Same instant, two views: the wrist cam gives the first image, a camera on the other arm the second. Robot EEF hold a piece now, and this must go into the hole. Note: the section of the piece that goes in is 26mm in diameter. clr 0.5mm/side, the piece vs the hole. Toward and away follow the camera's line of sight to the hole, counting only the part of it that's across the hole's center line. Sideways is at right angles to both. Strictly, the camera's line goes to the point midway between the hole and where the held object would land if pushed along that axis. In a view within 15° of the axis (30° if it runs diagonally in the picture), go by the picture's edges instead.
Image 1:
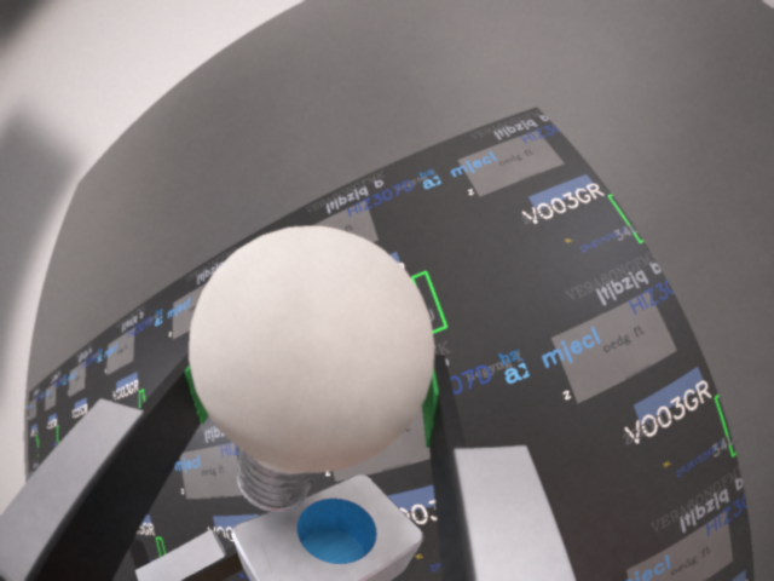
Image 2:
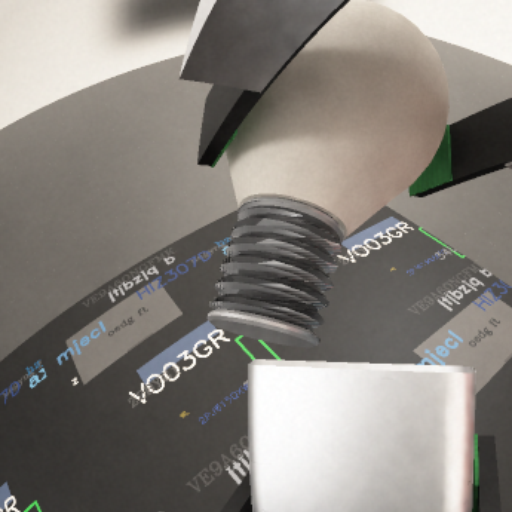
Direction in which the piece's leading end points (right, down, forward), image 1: [-0.36, 0.87, 0.35]

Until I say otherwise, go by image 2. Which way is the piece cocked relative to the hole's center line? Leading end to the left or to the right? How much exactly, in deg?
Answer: Left, 9°

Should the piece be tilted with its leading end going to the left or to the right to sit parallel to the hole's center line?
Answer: Right

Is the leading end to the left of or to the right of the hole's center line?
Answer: Left
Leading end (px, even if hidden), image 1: (272, 481)
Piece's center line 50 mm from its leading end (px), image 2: (322, 137)
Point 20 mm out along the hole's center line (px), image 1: (342, 499)

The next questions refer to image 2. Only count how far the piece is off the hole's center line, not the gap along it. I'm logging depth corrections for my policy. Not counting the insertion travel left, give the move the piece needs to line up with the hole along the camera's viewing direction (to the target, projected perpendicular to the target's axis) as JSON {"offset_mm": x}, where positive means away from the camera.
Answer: {"offset_mm": 2}

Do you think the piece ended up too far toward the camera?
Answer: Yes
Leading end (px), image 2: (262, 334)
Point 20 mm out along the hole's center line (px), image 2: (388, 274)
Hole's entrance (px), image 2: (384, 363)
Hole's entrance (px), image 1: (337, 529)
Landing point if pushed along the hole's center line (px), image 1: (272, 489)
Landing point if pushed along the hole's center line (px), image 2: (260, 359)
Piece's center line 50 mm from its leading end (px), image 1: (302, 379)

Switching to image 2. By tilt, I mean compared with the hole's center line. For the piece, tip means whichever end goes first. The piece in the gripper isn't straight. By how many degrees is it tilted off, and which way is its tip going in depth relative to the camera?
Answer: 5°, tip toward the camera

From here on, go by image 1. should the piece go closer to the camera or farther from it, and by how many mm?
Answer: closer to the camera, 15 mm

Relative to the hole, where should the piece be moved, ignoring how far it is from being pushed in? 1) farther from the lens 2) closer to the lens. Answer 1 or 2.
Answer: 2
